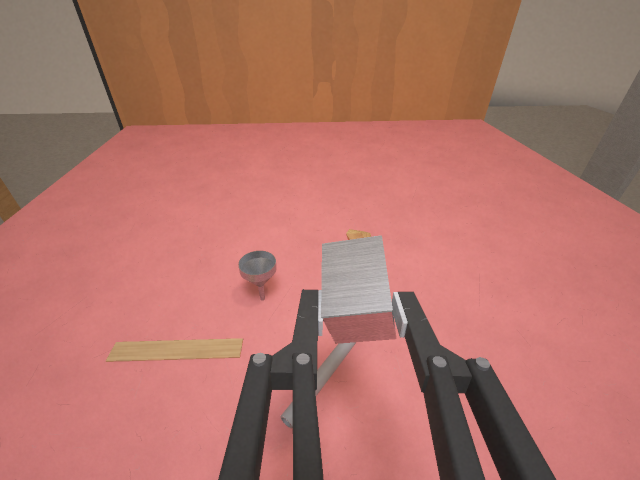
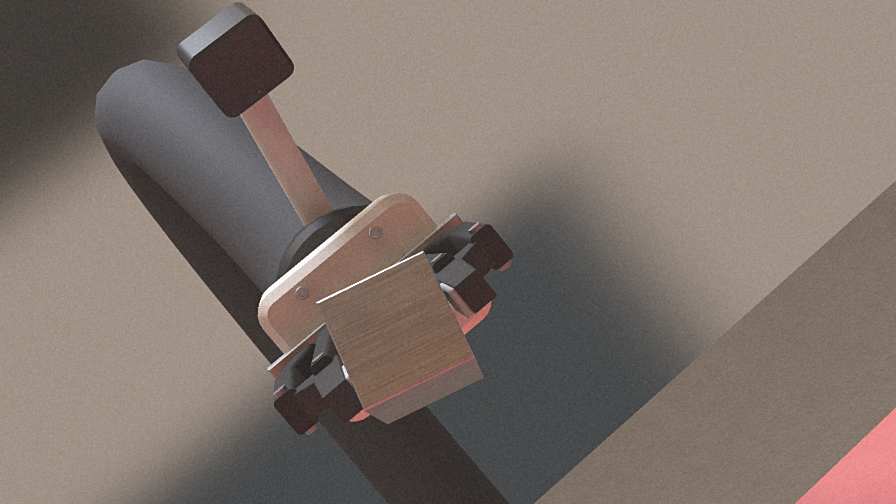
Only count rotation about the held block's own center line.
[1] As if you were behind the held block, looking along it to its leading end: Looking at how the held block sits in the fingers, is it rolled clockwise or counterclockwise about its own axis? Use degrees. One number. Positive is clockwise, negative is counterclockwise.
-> -15
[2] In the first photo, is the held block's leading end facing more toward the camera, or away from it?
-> Away
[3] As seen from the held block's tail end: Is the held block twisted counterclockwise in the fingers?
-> Yes
